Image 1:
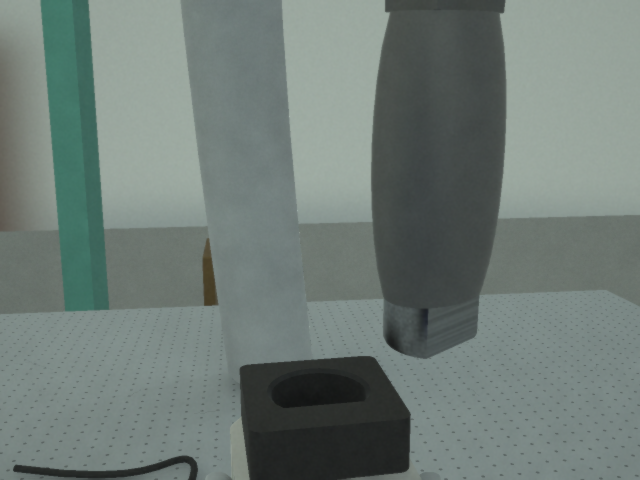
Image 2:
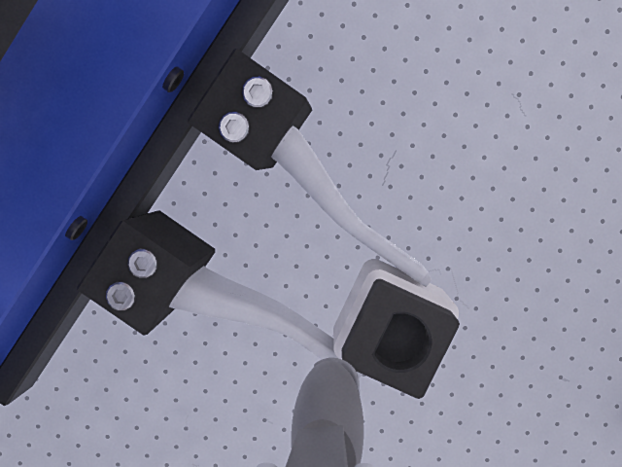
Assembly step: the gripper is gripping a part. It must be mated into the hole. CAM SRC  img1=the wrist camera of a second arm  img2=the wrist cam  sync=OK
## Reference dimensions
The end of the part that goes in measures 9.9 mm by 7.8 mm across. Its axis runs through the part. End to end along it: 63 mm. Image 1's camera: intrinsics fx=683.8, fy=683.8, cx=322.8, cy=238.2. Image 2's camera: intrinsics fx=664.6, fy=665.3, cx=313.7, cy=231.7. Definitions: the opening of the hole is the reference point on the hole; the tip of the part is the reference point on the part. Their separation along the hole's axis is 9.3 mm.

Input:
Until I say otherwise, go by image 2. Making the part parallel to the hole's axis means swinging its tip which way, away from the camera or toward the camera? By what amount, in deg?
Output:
Toward, 1.7°
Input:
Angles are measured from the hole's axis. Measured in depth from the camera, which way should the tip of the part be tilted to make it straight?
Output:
Toward the camera
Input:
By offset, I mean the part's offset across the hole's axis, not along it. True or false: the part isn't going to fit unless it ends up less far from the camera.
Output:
True
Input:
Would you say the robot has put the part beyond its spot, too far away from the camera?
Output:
Yes
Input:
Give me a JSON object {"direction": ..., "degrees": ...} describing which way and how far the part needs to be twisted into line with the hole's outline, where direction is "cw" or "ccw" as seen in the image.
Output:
{"direction": "cw", "degrees": 31.4}
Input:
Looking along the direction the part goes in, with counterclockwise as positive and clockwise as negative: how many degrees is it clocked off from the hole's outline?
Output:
31.4°
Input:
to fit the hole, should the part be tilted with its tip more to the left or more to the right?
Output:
left
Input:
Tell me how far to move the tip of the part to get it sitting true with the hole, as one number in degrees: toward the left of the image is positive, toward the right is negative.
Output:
2.0°
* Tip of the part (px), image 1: (430, 339)
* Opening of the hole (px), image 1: (318, 389)
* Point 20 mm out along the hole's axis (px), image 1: (317, 223)
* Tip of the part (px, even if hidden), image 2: (332, 383)
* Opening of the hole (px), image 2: (400, 342)
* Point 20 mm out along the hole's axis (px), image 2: (413, 377)
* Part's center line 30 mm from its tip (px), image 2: (325, 454)
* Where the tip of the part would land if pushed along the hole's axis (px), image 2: (331, 366)
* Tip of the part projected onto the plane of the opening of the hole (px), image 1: (427, 422)
